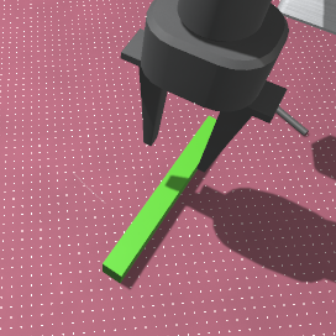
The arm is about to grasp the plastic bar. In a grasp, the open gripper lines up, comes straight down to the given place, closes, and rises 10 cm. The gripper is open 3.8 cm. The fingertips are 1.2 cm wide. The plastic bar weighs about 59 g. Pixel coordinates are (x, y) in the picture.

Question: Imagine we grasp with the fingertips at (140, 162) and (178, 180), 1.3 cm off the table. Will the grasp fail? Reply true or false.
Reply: true
